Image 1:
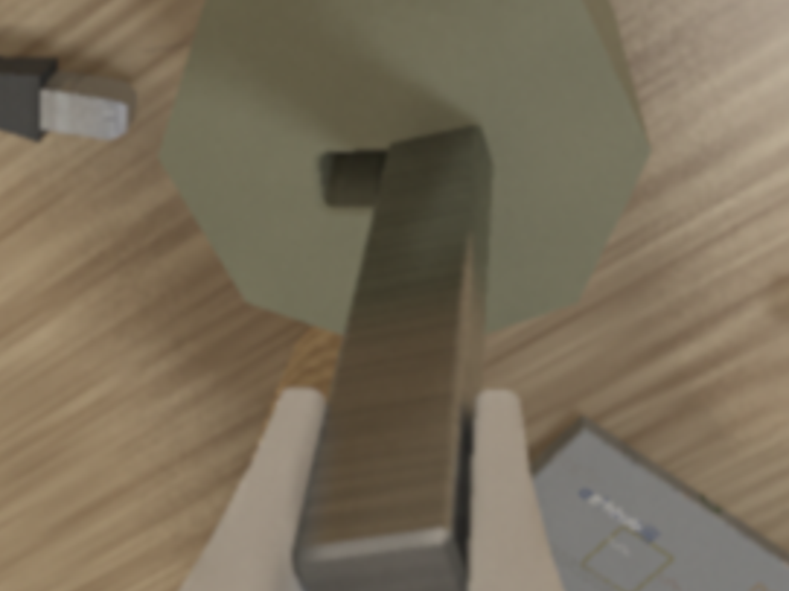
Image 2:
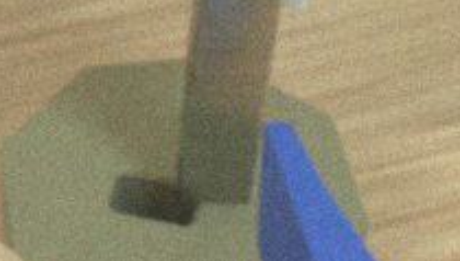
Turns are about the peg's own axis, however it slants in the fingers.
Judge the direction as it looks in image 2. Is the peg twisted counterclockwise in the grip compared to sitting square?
yes

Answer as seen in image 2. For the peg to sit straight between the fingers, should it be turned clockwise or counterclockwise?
clockwise

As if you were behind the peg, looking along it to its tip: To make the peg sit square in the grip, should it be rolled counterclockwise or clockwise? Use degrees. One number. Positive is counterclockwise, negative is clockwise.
-13

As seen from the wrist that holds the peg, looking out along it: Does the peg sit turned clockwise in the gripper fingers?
no

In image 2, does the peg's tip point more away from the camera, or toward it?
away
